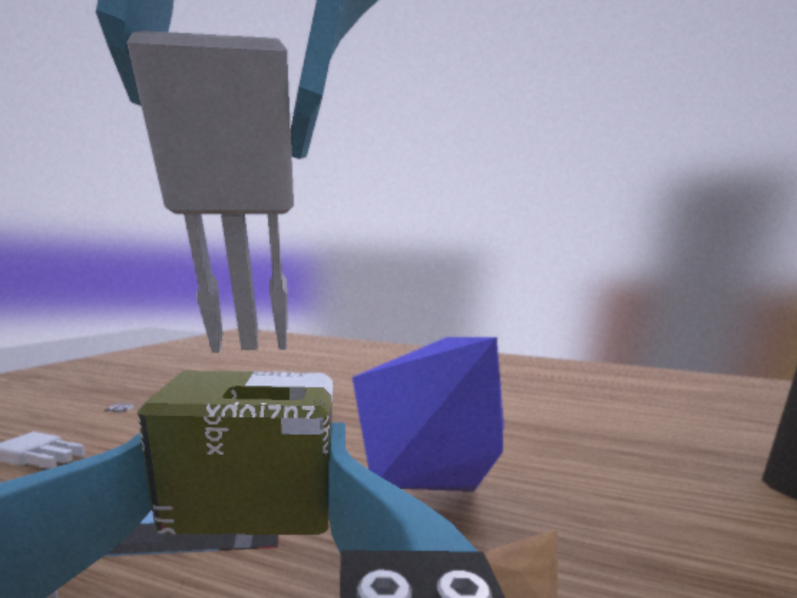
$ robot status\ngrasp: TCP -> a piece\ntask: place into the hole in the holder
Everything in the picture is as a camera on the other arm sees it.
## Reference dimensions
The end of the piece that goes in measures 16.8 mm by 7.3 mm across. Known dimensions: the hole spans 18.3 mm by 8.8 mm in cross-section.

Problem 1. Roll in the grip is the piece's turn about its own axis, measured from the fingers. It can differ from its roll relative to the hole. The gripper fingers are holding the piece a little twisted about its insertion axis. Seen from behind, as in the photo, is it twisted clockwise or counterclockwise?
Counterclockwise
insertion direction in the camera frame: [-0.03, 0.94, 0.34]
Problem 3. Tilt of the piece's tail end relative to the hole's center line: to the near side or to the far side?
near side
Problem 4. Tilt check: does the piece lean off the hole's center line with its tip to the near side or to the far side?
far side
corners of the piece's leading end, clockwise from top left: (214, 333), (285, 330), (286, 349), (211, 352)
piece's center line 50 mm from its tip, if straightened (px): (234, 57)
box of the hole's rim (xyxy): [220, 385, 306, 400]
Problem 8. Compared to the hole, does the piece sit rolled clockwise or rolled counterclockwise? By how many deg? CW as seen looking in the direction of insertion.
counterclockwise, 8 degrees
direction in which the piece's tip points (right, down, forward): [-0.05, 0.76, 0.65]
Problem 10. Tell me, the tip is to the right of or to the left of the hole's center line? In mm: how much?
left, 3 mm
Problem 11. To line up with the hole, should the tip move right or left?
right
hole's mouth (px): (265, 392)
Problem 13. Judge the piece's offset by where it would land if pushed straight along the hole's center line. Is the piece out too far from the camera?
No
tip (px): (250, 341)
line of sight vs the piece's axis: 57 degrees
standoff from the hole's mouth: 13 mm
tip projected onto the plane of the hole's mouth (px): (253, 398)
